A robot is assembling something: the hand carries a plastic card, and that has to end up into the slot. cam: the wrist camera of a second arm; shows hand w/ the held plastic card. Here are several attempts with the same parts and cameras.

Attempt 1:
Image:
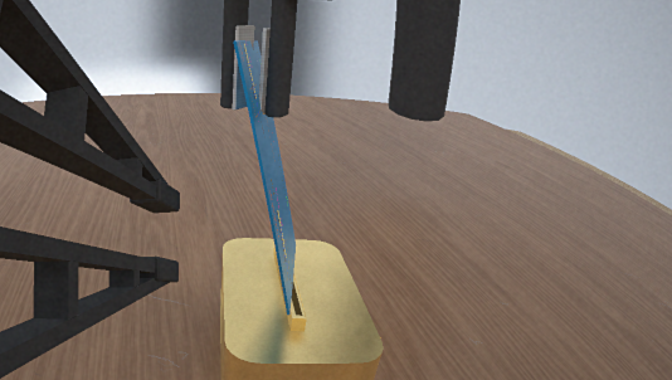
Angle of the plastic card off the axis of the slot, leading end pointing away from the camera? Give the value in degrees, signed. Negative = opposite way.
-0.6

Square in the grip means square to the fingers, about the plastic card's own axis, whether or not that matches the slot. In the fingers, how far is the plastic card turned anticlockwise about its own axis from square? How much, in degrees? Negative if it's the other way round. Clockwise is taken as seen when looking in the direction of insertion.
25.5

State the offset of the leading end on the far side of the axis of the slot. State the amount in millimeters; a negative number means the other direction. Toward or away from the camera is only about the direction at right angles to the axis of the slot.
-6.3
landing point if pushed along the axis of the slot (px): [291, 283]

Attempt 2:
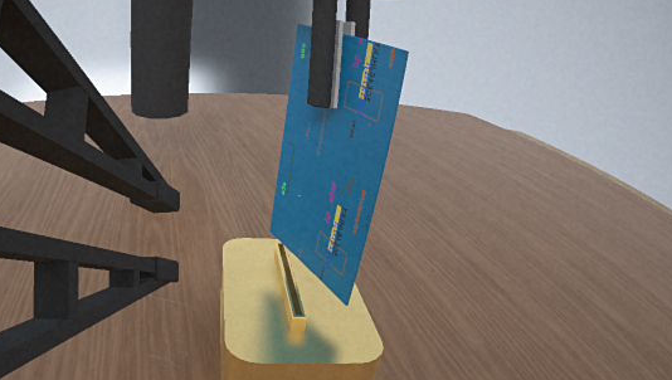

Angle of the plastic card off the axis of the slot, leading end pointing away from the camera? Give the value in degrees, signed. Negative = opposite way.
3.6

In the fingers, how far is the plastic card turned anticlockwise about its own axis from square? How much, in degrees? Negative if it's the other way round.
12.1

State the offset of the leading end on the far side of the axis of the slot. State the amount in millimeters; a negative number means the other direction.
-1.1
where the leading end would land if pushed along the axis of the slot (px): [303, 278]

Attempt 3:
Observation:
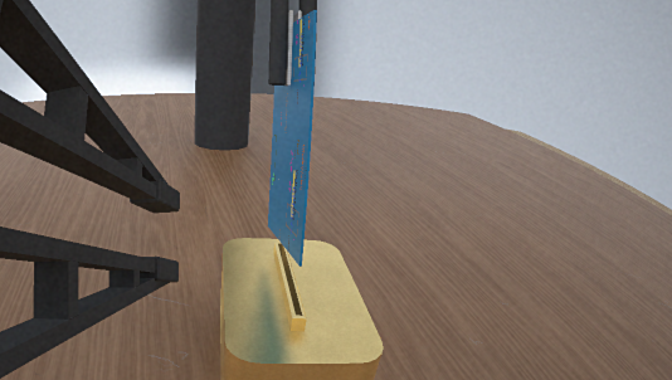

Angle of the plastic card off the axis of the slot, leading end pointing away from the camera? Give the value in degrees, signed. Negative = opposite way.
-9.2

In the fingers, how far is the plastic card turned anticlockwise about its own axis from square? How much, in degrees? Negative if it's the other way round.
5.6

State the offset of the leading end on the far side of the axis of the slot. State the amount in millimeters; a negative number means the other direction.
7.7
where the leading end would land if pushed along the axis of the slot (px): [280, 264]

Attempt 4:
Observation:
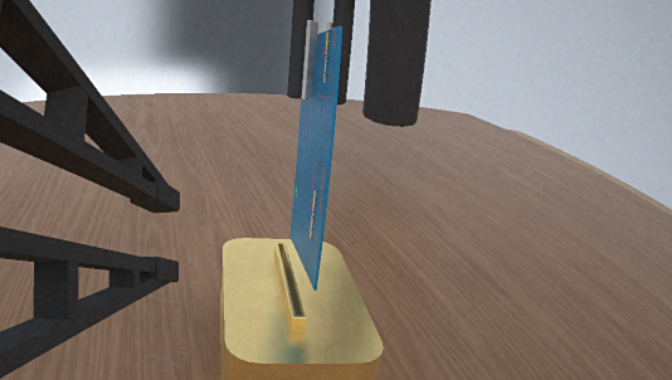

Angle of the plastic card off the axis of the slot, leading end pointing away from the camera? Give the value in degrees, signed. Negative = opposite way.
-5.8

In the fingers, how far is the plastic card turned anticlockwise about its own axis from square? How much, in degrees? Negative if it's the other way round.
28.4

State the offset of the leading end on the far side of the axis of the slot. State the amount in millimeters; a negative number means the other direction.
2.8
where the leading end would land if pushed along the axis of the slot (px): [299, 272]

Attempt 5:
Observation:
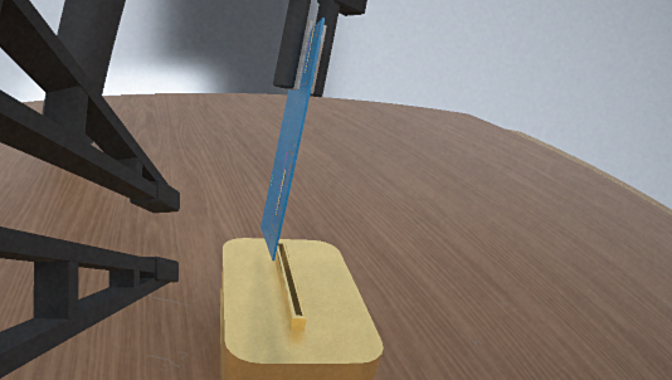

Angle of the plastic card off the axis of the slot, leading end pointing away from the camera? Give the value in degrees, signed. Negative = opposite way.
-12.8

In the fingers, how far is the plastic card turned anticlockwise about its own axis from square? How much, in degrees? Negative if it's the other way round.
-28.2

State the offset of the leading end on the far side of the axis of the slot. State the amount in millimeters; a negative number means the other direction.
11.2
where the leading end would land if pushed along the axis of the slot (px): [265, 259]

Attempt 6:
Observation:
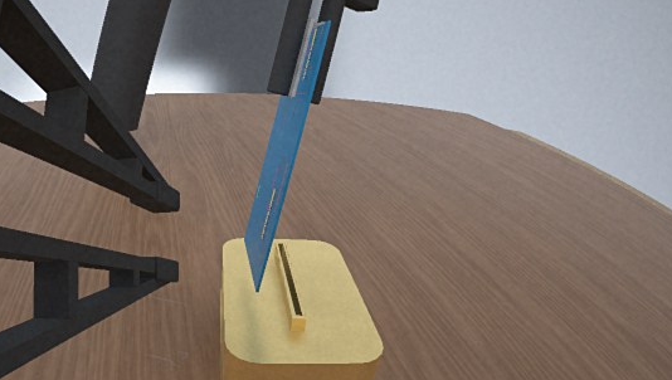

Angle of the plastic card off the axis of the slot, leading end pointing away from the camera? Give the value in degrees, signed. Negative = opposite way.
-9.3

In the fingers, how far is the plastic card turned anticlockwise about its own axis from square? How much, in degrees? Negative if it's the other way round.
-16.6

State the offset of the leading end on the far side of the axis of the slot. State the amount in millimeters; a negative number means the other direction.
-7.4
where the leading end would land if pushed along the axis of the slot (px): [248, 280]

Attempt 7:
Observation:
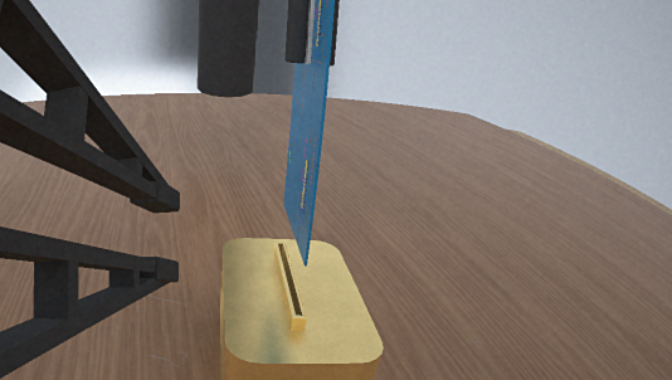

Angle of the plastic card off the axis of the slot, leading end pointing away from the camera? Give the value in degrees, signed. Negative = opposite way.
0.0

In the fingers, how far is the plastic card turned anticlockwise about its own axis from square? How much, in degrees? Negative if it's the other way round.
0.0

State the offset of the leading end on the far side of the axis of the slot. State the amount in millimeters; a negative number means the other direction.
0.0
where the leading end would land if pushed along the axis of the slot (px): [288, 274]
